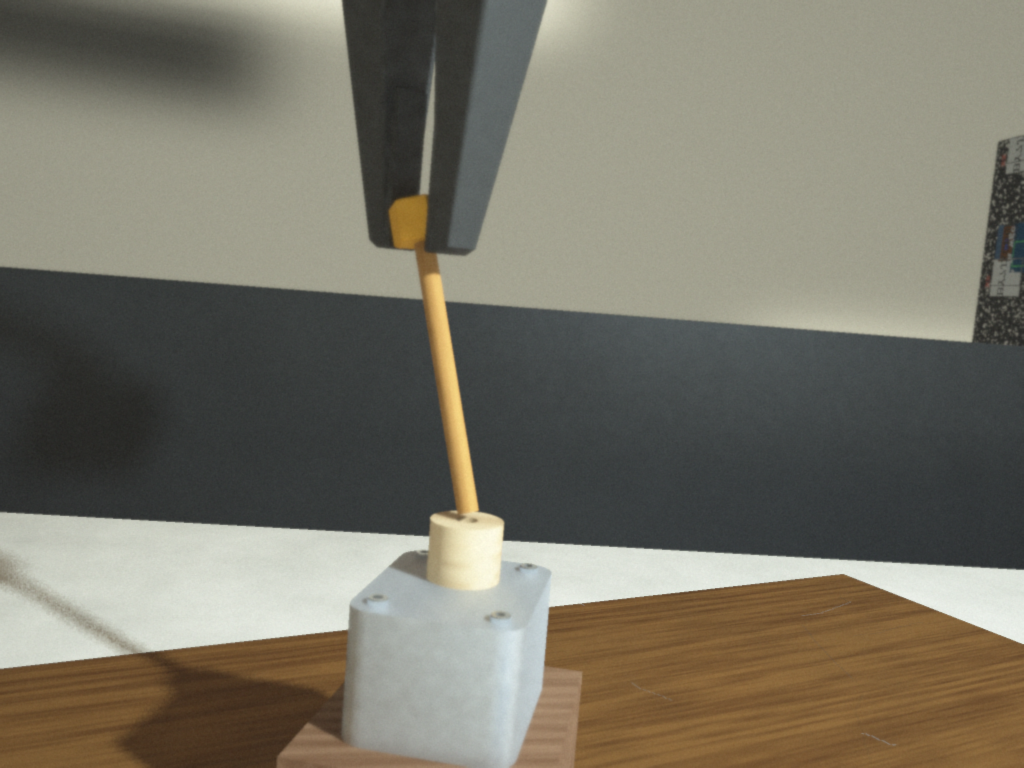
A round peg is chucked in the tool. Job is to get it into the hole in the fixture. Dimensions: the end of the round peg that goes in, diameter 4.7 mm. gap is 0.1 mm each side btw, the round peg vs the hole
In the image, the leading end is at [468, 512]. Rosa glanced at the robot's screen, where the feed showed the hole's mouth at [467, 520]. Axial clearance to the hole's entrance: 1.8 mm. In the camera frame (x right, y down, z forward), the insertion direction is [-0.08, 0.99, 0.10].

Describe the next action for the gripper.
Swing the round peg's top 14 deg right and 9 deg toward the camera, pivoting on its leading end. Then slide it straight in.

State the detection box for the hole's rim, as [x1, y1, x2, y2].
[456, 517, 478, 522]

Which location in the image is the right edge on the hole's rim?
[478, 520]

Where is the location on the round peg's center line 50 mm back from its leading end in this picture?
[432, 291]

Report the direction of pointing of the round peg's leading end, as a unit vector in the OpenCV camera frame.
[0.16, 0.99, -0.04]

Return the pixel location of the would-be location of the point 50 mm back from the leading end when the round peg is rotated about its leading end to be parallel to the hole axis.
[485, 286]

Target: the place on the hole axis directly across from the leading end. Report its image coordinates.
[467, 512]

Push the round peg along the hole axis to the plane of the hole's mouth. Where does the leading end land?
[467, 520]
